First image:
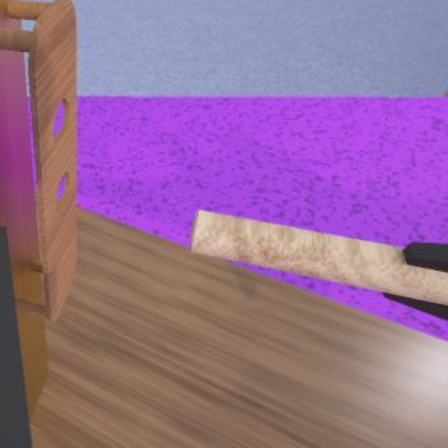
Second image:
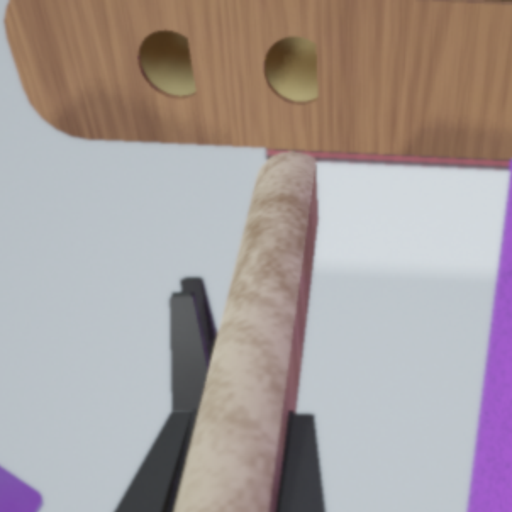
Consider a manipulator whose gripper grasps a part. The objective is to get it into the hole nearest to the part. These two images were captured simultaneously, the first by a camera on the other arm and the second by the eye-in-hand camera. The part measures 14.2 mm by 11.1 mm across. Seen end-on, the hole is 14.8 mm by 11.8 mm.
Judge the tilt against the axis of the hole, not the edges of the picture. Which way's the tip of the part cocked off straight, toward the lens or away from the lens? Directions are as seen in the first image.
Toward
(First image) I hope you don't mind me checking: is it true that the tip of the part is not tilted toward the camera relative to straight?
No
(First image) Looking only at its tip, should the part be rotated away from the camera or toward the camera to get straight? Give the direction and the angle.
Away from the camera, 2°
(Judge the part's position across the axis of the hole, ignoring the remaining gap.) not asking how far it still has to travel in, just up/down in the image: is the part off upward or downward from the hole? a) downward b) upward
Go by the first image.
a
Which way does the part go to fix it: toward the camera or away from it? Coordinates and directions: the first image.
Toward the camera, 2 mm.
